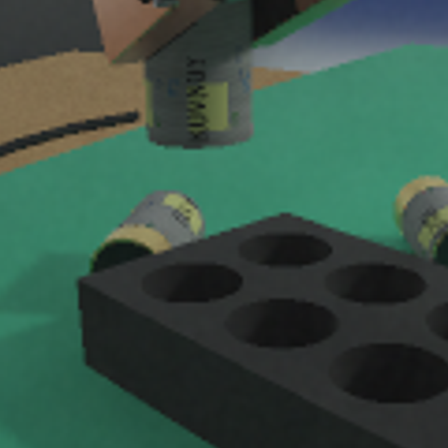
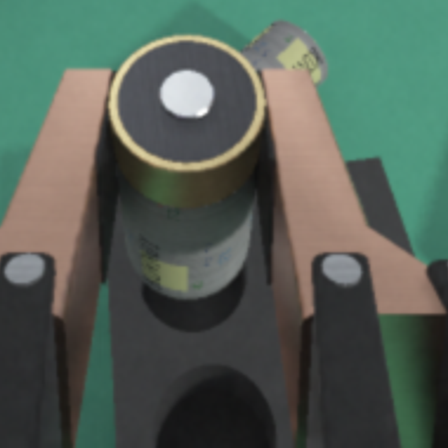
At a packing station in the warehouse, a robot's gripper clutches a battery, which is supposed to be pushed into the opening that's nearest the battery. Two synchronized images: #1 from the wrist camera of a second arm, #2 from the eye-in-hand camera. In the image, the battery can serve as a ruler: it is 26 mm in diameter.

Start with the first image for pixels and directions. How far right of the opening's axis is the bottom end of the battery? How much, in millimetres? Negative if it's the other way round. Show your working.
Tip at [199, 136], opening at [191, 281]
Gap along the axis ≈ 41.7 mm
Pushed straight in, it lands at [205, 292]
Its miss has a component of 12.9 px right
Scale that way ≈ 3.79 px/mm
Offset = 12.9 / 3.79 = 3.4 mm
=> +3.4
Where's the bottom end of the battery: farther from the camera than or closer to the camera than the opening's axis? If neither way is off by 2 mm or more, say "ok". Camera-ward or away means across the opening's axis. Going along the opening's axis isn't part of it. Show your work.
The first image: tip at [199, 136], opening at [191, 281]
The second image: tip at [187, 233], opening at [192, 272]
Let g be the gap along the axis, d the offset away from the first image's camera, and s the offset to the right in the first image
s ≈ 3.4 mm
In the first image it looks 35.3 mm out along the axis: 0.92 g + 0.39 d = 35.3
In the second image it looks 7.3 mm out along the axis: 0.36 g + 0.8 d - 0.48 s = 7.3
Solving: g = 41.6 mm, d = -7.5 mm
=> Closer
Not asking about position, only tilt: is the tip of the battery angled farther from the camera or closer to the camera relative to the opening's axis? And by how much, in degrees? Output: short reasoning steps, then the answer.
If it were straight, the battery would be seen about 76° from end-on
It's seen about 77° from end-on
Its tail end leans 77 - 76 = 1° farther from the camera, so its tip points closer to the camera
=> 1 deg closer
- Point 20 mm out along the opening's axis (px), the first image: [189, 210]
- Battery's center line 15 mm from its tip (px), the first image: [198, 76]
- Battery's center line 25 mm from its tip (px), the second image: [187, 173]
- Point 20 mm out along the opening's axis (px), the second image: [191, 238]
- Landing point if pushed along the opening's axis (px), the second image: [188, 307]
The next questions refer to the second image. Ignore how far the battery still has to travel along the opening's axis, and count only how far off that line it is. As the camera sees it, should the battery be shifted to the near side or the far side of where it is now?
the far side
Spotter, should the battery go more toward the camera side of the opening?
No
